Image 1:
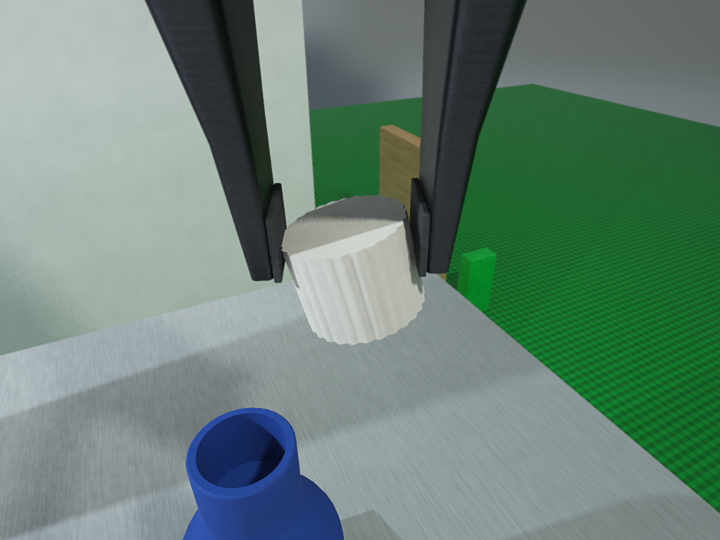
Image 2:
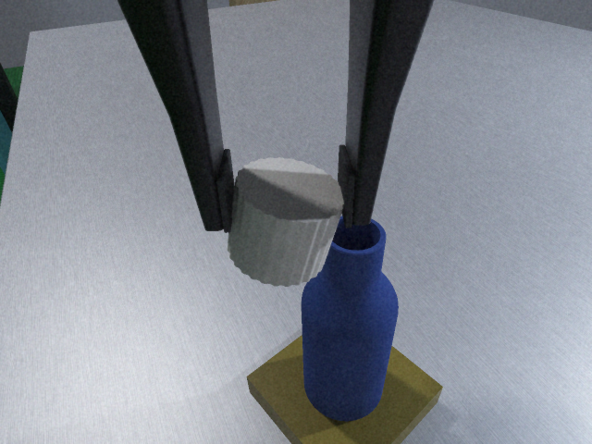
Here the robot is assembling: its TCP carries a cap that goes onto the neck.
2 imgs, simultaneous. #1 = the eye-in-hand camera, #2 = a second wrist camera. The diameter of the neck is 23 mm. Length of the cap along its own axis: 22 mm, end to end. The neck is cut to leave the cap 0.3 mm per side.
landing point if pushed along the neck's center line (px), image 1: (366, 359)
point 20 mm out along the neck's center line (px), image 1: (227, 378)
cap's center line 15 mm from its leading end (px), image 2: (286, 208)

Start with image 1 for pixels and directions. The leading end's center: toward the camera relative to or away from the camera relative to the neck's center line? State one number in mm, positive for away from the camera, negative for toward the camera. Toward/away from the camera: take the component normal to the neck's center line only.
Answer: +22.5

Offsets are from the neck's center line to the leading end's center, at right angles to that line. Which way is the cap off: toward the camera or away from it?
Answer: Away from the camera, 22.5 mm.
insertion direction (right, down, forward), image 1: [0.01, 0.85, 0.52]

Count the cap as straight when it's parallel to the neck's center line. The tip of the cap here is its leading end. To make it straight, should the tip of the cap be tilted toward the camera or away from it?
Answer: The tip should be tilted 2° away from the camera.

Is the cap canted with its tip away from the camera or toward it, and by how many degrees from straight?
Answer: Tip toward the camera, 2°
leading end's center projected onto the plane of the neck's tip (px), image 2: (280, 290)
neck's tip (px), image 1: (241, 447)
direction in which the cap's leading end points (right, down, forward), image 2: [-0.20, 0.77, 0.61]
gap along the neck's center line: 17.6 mm
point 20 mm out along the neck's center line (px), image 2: (358, 187)
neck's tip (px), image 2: (354, 233)
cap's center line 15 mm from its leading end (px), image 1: (350, 251)
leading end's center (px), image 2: (276, 249)
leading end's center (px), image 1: (366, 304)

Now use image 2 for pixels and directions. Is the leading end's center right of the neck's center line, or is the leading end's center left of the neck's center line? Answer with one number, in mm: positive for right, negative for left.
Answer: -25.1

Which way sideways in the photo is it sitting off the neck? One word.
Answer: left
